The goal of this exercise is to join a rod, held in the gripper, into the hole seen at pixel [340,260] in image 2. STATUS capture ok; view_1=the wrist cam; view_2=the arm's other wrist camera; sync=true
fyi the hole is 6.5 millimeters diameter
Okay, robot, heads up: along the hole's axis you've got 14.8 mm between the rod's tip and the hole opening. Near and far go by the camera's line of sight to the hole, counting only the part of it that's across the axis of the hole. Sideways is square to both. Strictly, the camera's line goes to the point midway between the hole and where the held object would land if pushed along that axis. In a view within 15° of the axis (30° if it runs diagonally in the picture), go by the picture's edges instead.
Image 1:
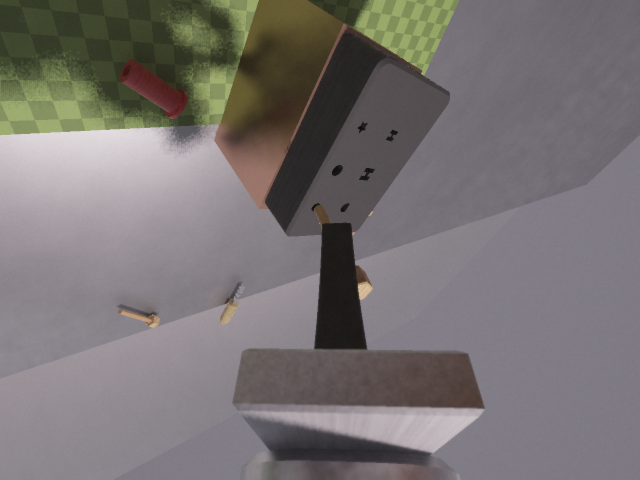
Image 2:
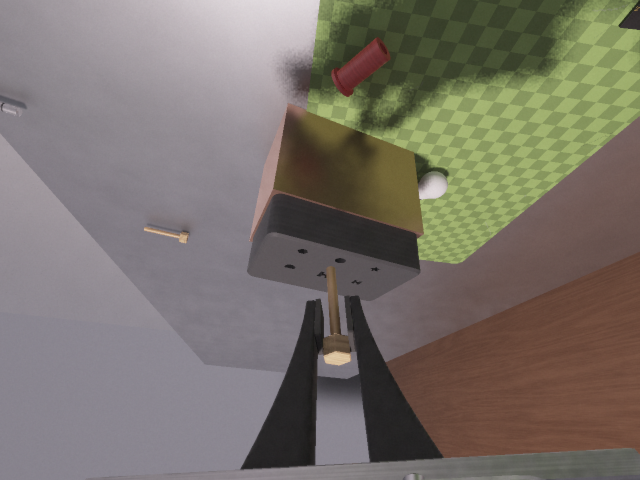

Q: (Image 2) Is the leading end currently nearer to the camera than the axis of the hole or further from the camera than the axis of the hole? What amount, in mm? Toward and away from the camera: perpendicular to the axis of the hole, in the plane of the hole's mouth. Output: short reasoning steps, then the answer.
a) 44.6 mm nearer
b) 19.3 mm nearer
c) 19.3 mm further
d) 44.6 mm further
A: Image 2: leading end at [330, 269], hole at [340, 260]
Image 1: leading end at [318, 209], hole at [337, 170]
Let g be the gap along the axis, d the offset away from image 2's camera, and s the offset to the right in image 2
s ≈ -5.1 mm
In image 2 it looks 4.5 mm out along the axis: 0.89 g + 0.45 d + 0.01 s = 4.5
In image 1 it looks -18.0 mm across the axis (right is positive): 0.76 d + 0.65 s = -18.0
Solving: g = 14.9 mm, d = -19.3 mm
Final answer: b

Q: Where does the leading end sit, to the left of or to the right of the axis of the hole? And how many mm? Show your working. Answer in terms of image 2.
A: Leading end at [330, 269], hole at [340, 260]
Gap along the axis ≈ 14.8 mm
Pushed straight in, it lands at [331, 244]
Its miss has a component of 9.0 px to the left
Scale that way ≈ 1.78 px/mm
Offset = 9.0 / 1.78 = 5.1 mm
Final answer: Left, 5.1 mm

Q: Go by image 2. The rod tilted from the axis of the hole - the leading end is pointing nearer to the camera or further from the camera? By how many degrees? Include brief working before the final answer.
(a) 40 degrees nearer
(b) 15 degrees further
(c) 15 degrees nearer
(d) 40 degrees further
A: If it were straight, the rod would be seen about 65° from end-on
It's seen about 50° from end-on
Its tail end leans 65 - 50 = 15° nearer to the camera, so its leading end points further from the camera
Final answer: b

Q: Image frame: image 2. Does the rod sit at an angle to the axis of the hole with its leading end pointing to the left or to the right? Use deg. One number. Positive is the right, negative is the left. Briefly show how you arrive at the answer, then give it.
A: Leading end at [330, 269]
30 mm back along its center line: [334, 320]
If it were straight, that would be at [327, 327]
The difference has a component of 6.6 px to the right
At about 2.2 px/mm, that's 6.6 / 2.2 = 3.0 mm
Its tail end leans asin(3.0 / 30) = 6° that way, so its leading end points to the left
Final answer: -6
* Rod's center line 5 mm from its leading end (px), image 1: [322, 216]
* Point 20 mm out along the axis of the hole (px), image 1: [361, 195]
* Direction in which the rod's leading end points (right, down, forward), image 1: [-0.28, -0.69, 0.66]
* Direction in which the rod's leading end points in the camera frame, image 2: [-0.02, -0.70, 0.72]
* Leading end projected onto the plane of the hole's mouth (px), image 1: [302, 189]
